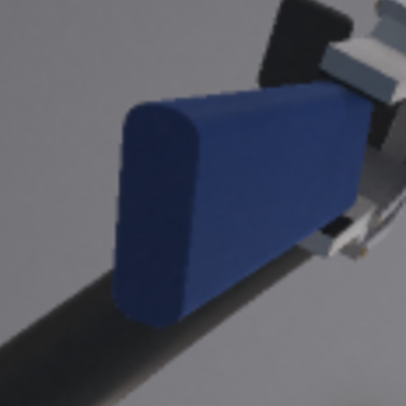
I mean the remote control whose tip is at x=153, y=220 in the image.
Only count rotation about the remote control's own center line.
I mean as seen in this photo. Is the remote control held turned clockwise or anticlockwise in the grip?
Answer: anticlockwise

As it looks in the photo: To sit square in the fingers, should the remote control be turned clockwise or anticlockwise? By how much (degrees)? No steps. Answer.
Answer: 12° clockwise

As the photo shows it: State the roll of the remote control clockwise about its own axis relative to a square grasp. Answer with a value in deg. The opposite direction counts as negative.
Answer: -12
